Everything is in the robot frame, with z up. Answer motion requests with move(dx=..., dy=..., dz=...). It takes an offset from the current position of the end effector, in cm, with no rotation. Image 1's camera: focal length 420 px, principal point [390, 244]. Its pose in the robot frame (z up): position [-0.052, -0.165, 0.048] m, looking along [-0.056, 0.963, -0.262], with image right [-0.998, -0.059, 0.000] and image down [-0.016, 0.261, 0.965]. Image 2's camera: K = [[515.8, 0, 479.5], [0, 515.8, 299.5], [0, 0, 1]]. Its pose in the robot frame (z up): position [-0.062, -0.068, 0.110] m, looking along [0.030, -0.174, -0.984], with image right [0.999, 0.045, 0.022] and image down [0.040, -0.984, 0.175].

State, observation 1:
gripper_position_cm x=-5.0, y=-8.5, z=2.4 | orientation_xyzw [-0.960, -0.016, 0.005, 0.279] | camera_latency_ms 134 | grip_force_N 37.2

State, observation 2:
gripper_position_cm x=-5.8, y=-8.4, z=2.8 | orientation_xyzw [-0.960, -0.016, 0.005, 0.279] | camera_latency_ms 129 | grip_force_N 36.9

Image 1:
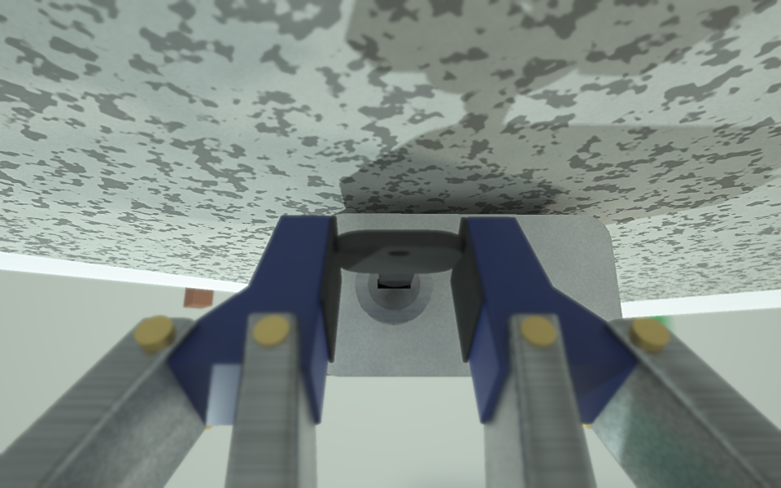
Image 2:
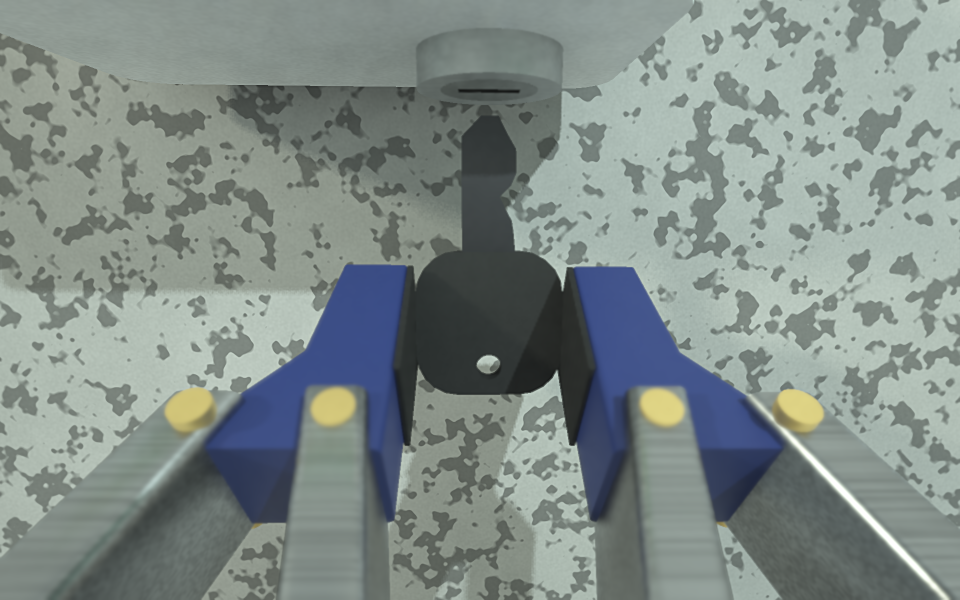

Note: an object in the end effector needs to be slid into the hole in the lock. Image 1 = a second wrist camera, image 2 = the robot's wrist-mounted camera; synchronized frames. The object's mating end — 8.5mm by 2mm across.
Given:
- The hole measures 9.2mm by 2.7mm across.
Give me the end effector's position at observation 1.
x=-5.0, y=-8.5, z=2.4
